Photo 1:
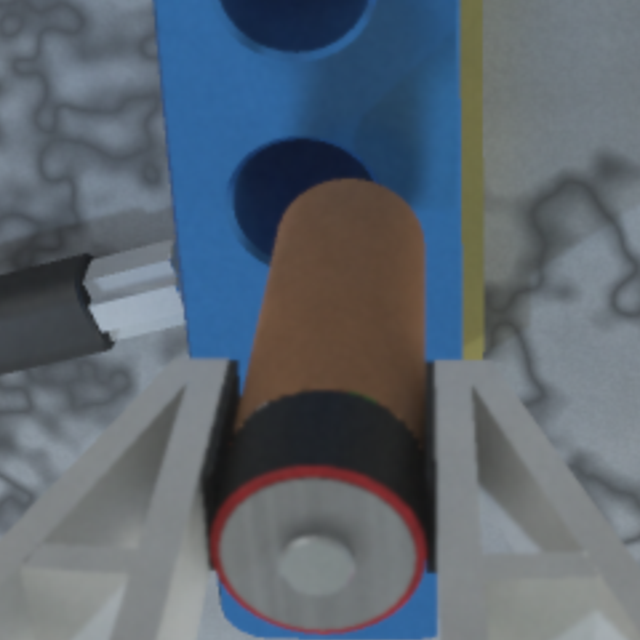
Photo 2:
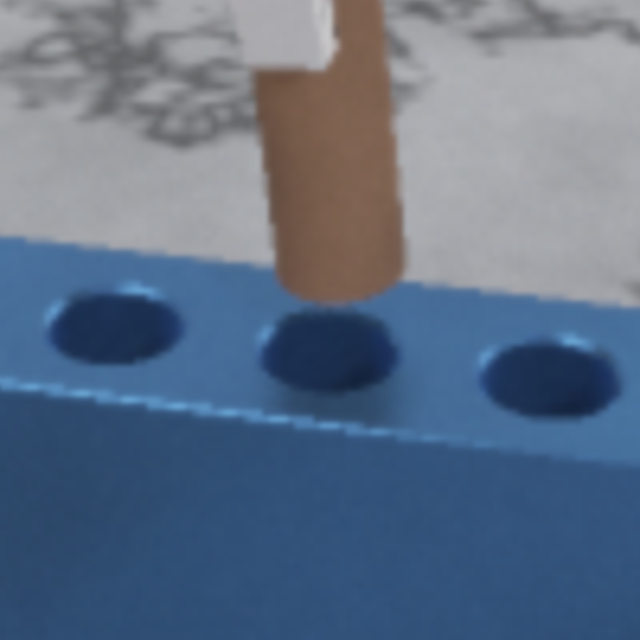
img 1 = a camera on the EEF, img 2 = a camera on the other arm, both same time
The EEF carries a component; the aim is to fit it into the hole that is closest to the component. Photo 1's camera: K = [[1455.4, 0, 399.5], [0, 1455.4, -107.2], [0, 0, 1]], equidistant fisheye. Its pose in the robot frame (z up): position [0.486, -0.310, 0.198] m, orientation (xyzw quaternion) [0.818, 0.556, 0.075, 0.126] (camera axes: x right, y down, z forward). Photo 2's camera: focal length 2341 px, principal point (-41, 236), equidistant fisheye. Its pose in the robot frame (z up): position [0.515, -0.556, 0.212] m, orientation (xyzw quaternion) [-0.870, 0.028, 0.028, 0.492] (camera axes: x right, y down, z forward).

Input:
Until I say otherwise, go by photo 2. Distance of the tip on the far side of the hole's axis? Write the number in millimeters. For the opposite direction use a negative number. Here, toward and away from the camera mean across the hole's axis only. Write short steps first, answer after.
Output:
Photo 2: tip at (341, 271), hole at (329, 349)
Photo 1: tip at (350, 245), hole at (305, 207)
Let g be the gap along the axis, d the offset away from photo 2's camera, and s the offset to the right in photo 2
s ≈ 1.3 mm
In photo 2 it looks 8.4 mm out along the axis: 0.83 g + 0.56 d = 8.4
In photo 1 it looks 4.9 mm across the axis (right is positive): 0.93 d + 0.37 s = 4.9
Solving: g = 6.9 mm, d = 4.8 mm
Answer: 4.8

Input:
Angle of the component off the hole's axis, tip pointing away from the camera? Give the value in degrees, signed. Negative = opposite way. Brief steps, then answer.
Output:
Tip at (341, 271)
20 mm back along its center line: (324, 107)
If it were straight, that would be at (343, 109)
The difference has a component of 2.3 px away from the camera
At about 4.53 px/mm, that's 2.3 / 4.53 = 0.5 mm
Its tail end leans asin(0.5 / 20) = 1° that way, so its tip points towards the camera
Answer: -1

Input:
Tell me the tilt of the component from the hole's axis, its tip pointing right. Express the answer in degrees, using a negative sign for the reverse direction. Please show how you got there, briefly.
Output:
Tip at (341, 271)
20 mm back along its center line: (324, 107)
If it were straight, that would be at (343, 109)
The difference has a component of 18.9 px left
At about 9.55 px/mm, that's 18.9 / 9.55 = 2.0 mm
Its tail end leans asin(2.0 / 20) = 6° that way, so its tip points right
Answer: 6
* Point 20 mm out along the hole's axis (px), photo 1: (288, 316)
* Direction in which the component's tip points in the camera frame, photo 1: [0.01, -0.19, 0.98]
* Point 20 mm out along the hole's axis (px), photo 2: (330, 190)
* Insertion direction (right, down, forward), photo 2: [0.08, 0.85, 0.51]
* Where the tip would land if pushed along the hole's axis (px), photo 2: (341, 325)
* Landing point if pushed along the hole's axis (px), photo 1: (354, 210)

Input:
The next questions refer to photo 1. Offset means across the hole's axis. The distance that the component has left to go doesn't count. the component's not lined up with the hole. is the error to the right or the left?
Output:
to the right

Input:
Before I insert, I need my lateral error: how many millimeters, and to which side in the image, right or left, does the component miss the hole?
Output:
4.9 mm, right
